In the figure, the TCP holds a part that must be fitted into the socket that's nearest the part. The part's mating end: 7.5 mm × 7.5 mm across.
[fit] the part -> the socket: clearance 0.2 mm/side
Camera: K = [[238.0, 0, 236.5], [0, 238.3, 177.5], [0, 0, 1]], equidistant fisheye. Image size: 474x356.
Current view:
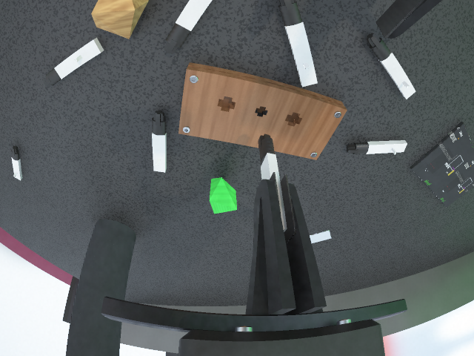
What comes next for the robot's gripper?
It's lined up and straight, so slide it straight in.
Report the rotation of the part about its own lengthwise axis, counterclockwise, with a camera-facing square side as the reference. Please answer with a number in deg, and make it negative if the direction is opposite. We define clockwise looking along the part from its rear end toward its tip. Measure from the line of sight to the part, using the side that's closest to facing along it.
-24.5
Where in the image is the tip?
(264, 137)
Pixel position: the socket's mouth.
(261, 111)
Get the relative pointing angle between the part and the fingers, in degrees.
0.0
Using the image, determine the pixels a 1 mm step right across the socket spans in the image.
1.5
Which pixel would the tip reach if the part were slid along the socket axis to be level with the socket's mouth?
(261, 111)
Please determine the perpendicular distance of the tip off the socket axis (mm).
0.2
